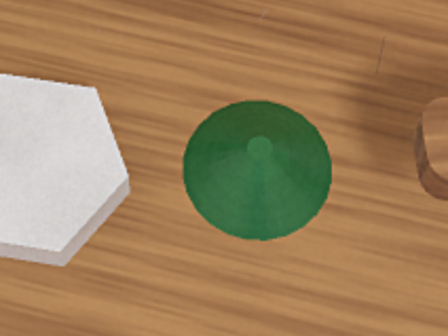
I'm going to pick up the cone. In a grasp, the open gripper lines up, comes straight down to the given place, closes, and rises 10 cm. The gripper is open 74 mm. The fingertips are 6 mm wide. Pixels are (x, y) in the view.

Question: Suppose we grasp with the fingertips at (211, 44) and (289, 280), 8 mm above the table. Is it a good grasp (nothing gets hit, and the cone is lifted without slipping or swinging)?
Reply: No
